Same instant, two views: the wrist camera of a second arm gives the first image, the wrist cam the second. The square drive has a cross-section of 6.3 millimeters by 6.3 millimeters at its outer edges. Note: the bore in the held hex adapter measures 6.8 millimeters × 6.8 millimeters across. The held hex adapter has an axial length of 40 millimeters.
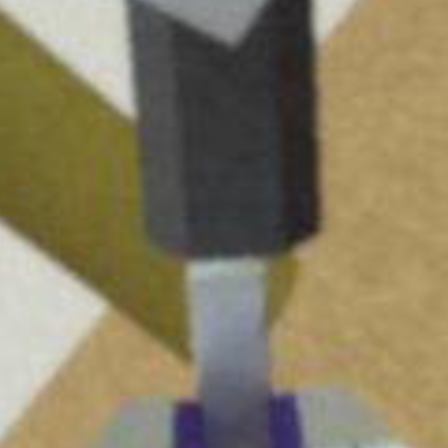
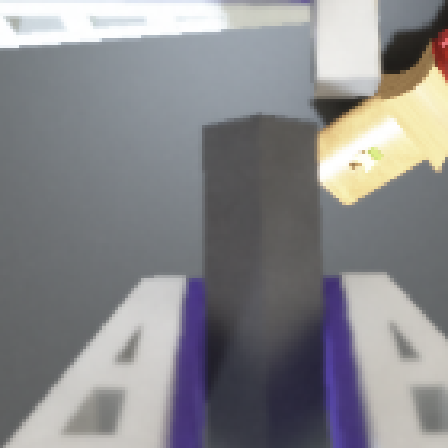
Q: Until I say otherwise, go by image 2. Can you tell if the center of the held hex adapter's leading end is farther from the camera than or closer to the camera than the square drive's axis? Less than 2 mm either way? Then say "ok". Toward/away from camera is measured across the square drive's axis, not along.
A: ok

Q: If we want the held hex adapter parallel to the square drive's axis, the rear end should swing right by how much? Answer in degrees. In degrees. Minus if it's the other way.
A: 0.0

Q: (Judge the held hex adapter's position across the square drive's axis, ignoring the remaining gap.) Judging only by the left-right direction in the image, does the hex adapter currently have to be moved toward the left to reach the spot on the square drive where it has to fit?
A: No
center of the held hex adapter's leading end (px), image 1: [234, 242]
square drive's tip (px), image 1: [225, 265]
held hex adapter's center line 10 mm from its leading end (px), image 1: [225, 105]
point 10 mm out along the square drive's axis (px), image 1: [217, 145]
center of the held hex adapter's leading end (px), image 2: [259, 131]
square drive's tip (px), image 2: [346, 87]
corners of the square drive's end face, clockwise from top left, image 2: [316, 78], [381, 76], [374, 96], [313, 98]
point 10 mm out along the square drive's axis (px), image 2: [350, 184]
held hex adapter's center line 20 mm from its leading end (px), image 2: [264, 328]
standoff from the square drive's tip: 4.1 mm
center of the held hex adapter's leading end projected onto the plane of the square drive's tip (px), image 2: [258, 93]
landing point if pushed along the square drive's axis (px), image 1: [237, 294]
